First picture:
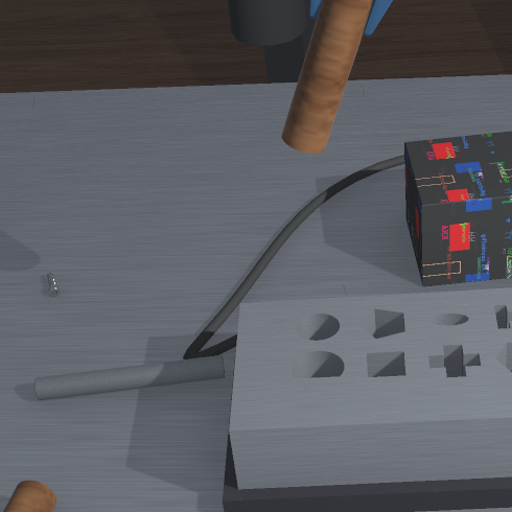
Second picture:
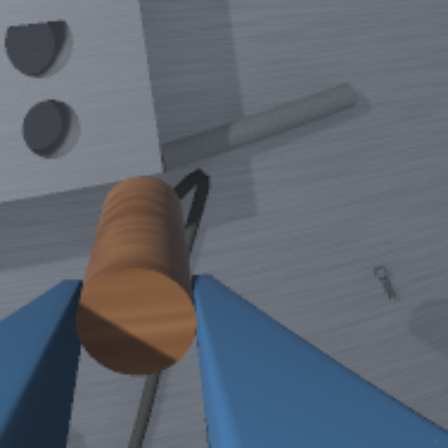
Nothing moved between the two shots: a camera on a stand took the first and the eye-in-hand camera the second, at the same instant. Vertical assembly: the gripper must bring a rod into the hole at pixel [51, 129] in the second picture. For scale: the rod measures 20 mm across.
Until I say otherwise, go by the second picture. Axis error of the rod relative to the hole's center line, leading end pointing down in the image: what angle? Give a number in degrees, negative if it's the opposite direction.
-4.3

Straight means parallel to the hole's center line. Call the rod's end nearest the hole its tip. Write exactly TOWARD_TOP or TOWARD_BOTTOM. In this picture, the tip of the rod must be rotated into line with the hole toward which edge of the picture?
TOWARD_BOTTOM

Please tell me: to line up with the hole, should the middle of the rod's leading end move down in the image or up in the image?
Up

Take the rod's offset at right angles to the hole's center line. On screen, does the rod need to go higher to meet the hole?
Yes

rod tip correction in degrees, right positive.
-19.8

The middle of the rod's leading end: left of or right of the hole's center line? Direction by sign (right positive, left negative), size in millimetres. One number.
2
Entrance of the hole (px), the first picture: (318, 326)
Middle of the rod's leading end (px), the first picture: (303, 141)
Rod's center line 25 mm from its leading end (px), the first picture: (319, 90)
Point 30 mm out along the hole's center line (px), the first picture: (313, 275)
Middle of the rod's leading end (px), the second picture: (142, 214)
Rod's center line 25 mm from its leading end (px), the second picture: (140, 243)
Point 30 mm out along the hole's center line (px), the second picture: (72, 137)
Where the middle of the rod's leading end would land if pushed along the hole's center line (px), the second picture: (57, 166)
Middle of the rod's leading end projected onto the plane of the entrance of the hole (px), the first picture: (318, 309)
